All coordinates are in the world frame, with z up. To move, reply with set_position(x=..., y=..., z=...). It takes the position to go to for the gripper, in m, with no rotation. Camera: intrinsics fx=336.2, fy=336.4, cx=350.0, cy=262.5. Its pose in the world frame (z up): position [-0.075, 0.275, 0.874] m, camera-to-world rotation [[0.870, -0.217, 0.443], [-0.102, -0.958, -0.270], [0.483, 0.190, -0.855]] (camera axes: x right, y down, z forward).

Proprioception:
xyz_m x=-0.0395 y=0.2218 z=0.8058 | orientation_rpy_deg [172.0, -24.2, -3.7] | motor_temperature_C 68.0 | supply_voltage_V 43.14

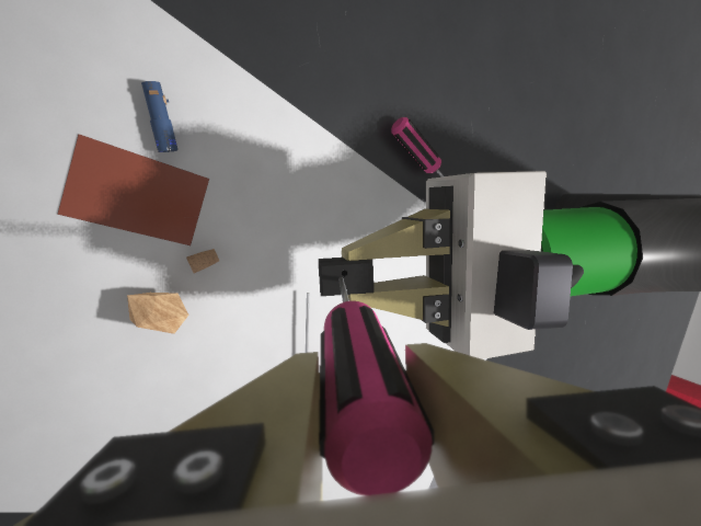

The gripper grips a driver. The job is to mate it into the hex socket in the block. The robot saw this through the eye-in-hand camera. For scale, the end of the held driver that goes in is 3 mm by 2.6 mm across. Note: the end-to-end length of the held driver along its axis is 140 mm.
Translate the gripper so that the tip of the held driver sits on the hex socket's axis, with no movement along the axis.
set_position(x=-0.0373, y=0.2249, z=0.8065)
